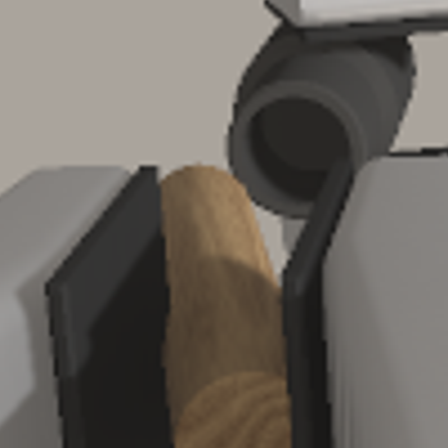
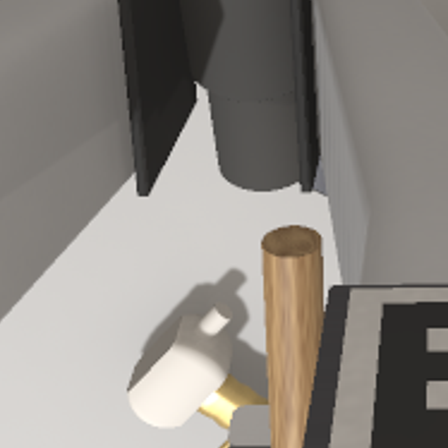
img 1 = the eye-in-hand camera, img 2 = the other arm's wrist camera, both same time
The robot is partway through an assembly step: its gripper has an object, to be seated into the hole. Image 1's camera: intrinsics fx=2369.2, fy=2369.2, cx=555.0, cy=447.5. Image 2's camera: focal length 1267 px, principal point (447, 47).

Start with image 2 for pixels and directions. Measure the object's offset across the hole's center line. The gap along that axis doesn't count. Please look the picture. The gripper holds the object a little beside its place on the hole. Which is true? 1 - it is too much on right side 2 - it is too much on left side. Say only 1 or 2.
1

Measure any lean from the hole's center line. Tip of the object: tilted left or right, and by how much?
Right by 4°

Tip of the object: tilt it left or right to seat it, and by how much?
Left by 4°

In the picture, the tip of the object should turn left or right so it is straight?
left

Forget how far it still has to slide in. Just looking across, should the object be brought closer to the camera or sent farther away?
closer

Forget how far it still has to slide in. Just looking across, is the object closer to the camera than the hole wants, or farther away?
farther away

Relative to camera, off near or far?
Far

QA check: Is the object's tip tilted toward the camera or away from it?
The tip is tilted 11° away from the camera.

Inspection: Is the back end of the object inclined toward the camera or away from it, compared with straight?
The back end is inclined 11° toward the camera.
